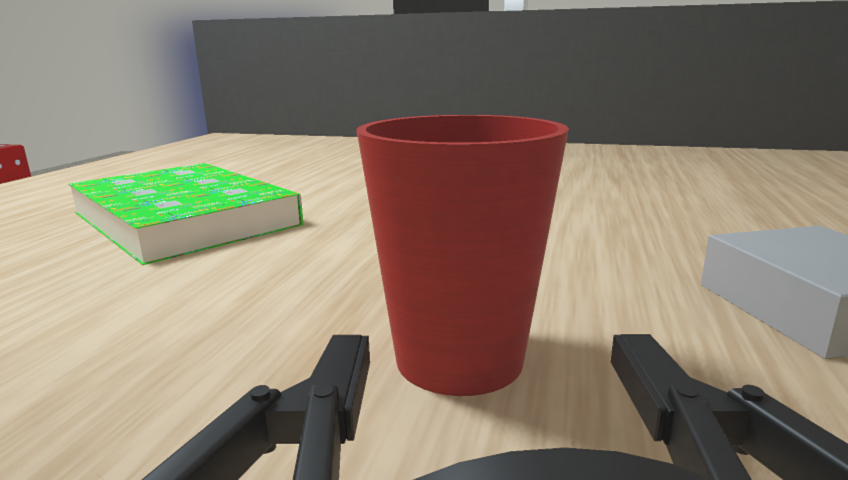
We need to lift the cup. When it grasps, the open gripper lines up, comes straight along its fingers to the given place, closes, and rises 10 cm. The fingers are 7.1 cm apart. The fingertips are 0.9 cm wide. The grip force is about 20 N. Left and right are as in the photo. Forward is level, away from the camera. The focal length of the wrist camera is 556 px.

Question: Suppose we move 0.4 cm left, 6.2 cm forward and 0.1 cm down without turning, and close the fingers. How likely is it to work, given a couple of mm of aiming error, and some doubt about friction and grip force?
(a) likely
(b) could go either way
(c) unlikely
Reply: b

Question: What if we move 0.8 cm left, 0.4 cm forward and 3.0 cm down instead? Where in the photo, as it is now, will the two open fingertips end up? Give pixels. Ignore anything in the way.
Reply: [349, 423] and [572, 423]

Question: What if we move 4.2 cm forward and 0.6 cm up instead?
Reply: [379, 275] and [576, 274]

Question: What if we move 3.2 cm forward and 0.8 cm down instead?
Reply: [379, 323] and [580, 323]

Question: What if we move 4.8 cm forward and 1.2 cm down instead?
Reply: [383, 312] and [569, 311]
